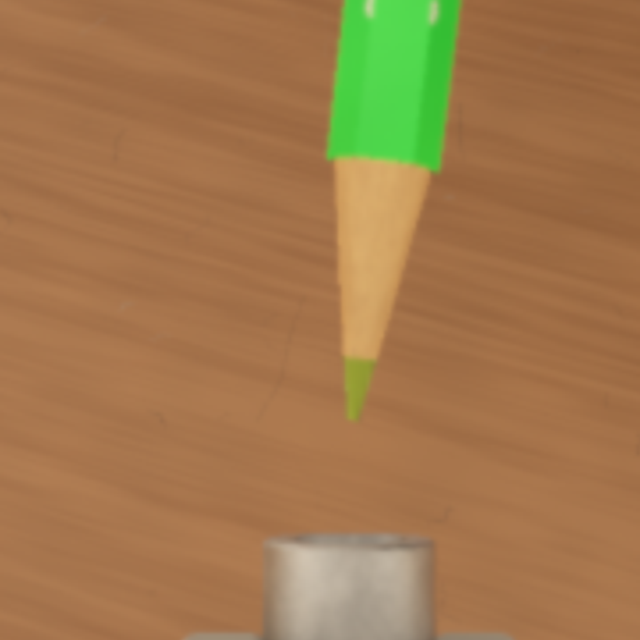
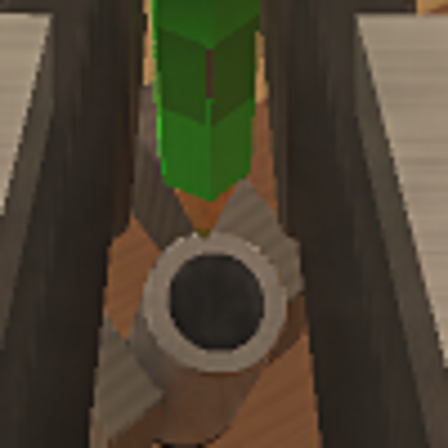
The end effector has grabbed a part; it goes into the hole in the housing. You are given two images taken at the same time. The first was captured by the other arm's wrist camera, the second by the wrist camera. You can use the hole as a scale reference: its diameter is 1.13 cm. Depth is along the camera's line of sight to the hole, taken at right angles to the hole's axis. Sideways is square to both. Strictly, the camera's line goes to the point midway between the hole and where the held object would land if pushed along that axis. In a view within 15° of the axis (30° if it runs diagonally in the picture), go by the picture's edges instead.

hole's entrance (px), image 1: (349, 539)
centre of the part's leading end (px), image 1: (352, 419)
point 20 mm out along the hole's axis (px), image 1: (349, 329)
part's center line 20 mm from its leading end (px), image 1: (379, 199)
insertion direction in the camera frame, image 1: [0.00, 1.00, 0.06]
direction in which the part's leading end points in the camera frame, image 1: [-0.12, 0.98, 0.15]
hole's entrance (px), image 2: (216, 301)
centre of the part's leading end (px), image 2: (204, 235)
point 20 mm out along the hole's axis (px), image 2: (244, 239)
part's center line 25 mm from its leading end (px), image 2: (203, 145)
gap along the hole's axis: 11.4 mm
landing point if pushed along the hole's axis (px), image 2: (190, 270)
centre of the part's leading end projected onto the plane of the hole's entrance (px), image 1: (352, 543)
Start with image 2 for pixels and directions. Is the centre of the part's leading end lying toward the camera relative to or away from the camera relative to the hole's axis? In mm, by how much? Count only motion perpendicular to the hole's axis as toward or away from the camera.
1.9 mm away
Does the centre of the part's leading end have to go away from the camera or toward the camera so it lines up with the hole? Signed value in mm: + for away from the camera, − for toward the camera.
-1.9
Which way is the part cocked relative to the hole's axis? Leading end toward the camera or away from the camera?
away
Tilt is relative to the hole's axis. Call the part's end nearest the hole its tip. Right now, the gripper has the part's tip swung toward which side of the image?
Right
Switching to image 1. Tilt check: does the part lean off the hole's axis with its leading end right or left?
left
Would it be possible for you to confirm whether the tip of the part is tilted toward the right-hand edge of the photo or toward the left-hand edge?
It is tilted toward the left-hand edge.
